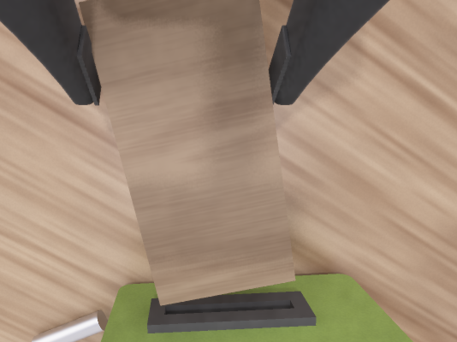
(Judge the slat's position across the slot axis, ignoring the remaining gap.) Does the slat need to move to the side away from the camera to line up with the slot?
Yes
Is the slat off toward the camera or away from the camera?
toward the camera
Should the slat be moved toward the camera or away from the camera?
away from the camera
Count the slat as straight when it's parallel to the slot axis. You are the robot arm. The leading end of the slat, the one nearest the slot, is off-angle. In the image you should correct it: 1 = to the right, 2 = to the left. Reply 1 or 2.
2
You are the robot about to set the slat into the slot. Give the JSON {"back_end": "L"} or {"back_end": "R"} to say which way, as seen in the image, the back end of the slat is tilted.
{"back_end": "L"}
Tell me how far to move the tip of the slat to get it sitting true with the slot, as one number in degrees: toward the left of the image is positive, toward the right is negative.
9°
